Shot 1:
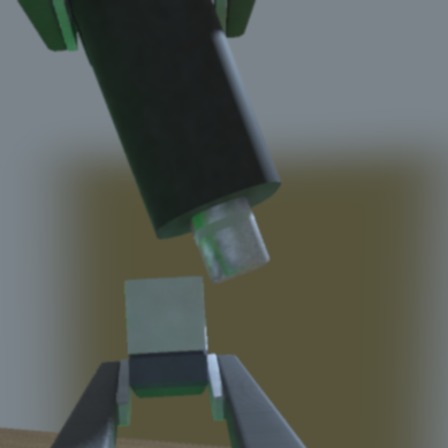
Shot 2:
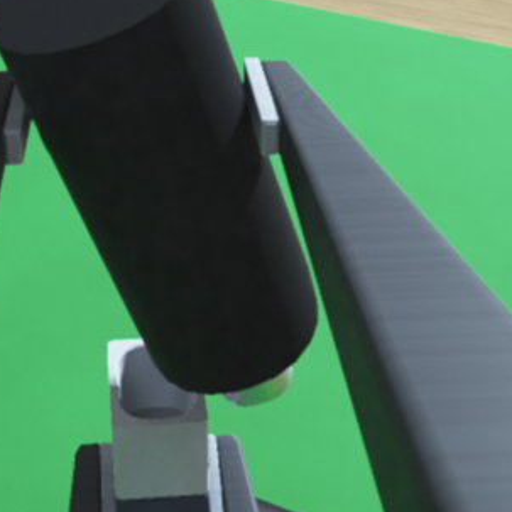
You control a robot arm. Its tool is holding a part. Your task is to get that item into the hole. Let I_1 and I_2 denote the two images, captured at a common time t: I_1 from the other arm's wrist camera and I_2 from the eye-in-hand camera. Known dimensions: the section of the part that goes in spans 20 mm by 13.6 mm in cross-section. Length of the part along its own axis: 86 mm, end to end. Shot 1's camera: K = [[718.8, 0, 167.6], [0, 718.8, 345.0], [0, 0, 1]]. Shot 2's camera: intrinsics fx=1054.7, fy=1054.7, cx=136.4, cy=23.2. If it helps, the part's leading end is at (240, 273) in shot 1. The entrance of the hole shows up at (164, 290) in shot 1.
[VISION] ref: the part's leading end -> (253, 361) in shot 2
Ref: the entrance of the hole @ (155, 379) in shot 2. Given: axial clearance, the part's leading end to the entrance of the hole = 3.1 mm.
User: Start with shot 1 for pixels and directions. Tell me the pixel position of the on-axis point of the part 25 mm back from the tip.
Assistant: (202, 173)
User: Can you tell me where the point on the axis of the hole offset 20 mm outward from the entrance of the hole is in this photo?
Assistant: (159, 209)
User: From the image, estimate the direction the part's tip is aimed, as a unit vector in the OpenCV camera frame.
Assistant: [0.36, 0.93, 0.01]
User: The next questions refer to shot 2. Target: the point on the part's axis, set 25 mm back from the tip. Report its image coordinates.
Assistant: (213, 267)
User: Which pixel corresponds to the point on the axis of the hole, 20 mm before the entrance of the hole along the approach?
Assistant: (152, 287)
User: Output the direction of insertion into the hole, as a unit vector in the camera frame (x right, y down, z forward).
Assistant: [0.04, 0.93, 0.36]
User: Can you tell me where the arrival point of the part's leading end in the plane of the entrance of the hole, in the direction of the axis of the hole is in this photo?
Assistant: (253, 374)
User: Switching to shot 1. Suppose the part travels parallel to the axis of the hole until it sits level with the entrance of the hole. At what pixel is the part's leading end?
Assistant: (241, 285)
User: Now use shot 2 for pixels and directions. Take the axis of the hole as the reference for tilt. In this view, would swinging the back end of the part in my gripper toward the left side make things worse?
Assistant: Yes
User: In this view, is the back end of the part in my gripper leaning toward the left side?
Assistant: Yes
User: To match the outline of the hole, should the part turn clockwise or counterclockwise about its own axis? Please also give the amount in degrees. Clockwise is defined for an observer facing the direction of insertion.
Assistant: 2° counterclockwise
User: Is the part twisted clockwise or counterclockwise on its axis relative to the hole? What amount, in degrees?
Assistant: 2° clockwise
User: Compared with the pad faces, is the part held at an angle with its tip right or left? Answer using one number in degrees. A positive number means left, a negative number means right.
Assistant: -17
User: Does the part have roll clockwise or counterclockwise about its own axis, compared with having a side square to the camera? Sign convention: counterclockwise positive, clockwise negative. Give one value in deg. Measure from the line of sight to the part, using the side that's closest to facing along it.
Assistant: -10
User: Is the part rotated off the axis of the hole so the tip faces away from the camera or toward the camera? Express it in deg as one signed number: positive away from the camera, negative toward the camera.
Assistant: 11
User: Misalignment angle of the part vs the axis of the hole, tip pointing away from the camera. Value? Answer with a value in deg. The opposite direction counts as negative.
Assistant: 11
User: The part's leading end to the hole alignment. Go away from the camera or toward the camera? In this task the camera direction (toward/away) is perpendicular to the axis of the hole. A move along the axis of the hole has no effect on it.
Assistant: toward
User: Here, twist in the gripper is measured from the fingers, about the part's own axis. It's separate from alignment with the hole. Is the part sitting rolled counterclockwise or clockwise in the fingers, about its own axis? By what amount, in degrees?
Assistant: 2° counterclockwise
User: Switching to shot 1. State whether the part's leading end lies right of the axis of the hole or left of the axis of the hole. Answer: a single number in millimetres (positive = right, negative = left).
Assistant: 18
